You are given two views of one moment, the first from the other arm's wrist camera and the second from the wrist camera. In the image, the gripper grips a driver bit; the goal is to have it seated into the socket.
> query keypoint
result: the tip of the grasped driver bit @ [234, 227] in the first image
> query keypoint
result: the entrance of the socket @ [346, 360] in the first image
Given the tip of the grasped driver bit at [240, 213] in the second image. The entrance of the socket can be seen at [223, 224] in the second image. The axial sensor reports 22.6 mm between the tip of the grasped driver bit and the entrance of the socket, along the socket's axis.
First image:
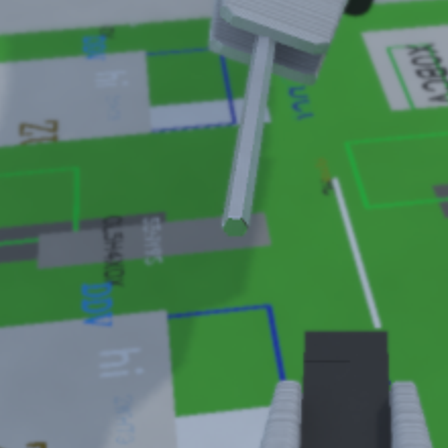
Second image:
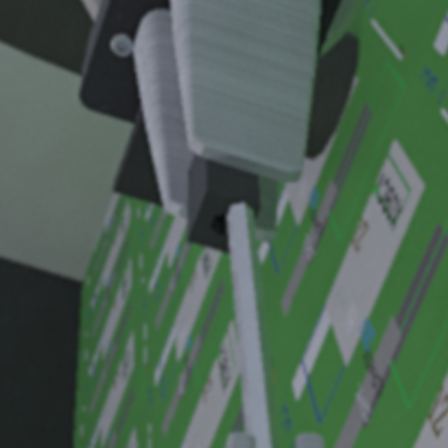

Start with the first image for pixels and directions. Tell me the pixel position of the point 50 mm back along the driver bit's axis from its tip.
[262, 58]

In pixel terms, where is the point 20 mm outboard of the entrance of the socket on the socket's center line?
[346, 258]

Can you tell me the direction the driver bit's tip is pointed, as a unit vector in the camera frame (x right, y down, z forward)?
[-0.03, 0.53, -0.85]

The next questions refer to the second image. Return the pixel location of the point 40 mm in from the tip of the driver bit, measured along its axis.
[258, 395]

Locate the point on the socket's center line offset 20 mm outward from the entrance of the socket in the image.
[224, 293]

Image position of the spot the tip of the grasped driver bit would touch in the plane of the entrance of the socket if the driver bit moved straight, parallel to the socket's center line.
[237, 139]

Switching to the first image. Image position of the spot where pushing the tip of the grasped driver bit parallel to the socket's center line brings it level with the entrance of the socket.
[220, 340]

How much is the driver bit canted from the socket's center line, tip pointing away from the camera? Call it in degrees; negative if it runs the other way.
-2

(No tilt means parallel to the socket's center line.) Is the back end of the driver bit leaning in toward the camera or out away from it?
away

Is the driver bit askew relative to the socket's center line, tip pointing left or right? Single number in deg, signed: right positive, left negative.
-1

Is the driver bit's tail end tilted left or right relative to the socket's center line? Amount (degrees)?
Right, 1 degree

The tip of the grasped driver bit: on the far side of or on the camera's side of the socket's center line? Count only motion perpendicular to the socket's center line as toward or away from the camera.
Camera's side

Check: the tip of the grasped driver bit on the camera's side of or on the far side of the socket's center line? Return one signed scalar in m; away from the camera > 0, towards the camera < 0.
-0.002
